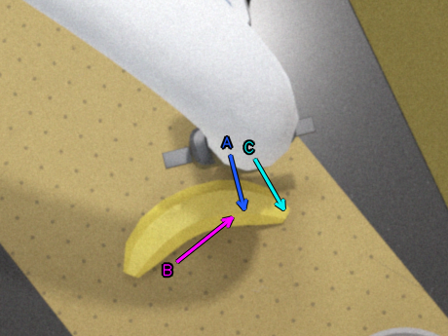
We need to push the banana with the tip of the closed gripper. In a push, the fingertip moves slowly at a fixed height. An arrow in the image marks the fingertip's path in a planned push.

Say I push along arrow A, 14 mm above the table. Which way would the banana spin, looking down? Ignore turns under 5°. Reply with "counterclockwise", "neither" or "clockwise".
clockwise
